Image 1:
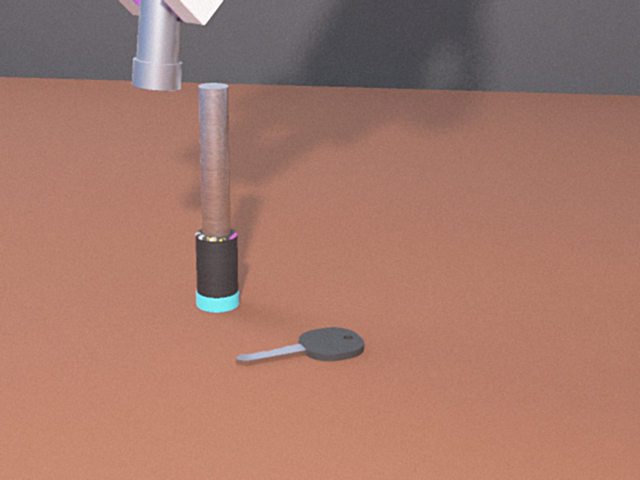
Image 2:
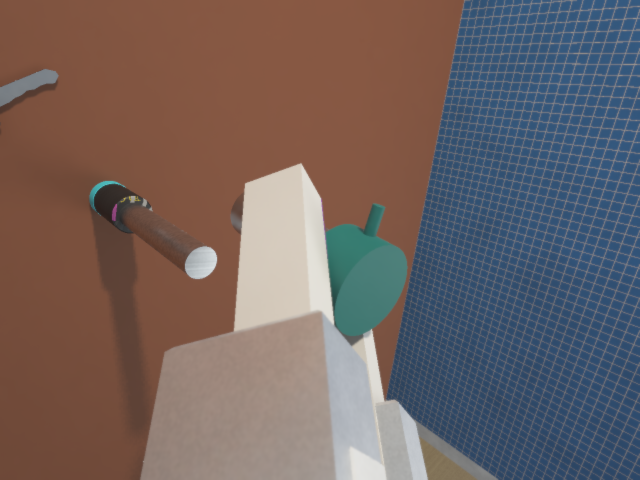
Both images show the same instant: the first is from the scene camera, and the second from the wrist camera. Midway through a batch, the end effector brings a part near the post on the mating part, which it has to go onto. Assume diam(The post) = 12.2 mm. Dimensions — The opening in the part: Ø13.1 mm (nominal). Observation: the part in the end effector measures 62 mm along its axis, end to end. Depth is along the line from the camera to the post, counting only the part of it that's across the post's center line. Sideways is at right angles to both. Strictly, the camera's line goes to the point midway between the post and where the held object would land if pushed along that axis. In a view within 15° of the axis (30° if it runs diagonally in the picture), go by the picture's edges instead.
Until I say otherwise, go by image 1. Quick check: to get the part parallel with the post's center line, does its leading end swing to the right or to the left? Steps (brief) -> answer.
Leading end at (156, 87)
30 mm back along its center line: (161, 9)
If it were straight, that would be at (153, 9)
The difference has a component of 8.0 px to the right
At about 2.63 px/mm, that's 8.0 / 2.63 = 3.0 mm
Its rear end leans asin(3.0 / 30) = 6° that way, so its leading end points to the left
Answer: right
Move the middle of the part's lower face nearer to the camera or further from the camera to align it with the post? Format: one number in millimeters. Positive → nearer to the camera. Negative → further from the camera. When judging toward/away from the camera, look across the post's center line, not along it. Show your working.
Image 1: leading end at (156, 87), post at (213, 86)
Image 2: leading end at (253, 212), post at (201, 262)
Let g be the gap along the axis, d the offset away from image 1's camera, and s the offset to the right in image 1
s ≈ -22.7 mm
In image 1 it looks -0.2 mm out along the axis: 0.98 g + 0.2 d + 0.01 s = -0.2
In image 2 it looks -25.8 mm across the axis (down is positive): 0.58 d + 0.82 s = -25.8
Solving: g = 2.6 mm, d = -12.4 mm
Answer: -12.4
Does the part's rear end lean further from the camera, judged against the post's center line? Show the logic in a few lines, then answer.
If it were straight, the part would be seen about 78° from end-on
It's seen about 81° from end-on
Its rear end leans 81 - 78 = 3° further from the camera, so its leading end points nearer to the camera
Answer: yes
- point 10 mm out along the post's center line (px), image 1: (212, 61)
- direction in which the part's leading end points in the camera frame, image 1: [-0.11, 0.96, 0.27]
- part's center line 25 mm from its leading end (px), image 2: (292, 237)
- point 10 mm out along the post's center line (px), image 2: (216, 273)
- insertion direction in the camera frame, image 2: [-0.70, -0.30, 0.65]
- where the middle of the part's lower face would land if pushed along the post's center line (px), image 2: (250, 210)
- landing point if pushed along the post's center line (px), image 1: (156, 93)
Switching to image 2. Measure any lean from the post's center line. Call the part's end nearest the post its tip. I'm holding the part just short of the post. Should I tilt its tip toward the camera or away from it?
Toward the camera.
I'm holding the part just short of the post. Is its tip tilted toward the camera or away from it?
Away from the camera.
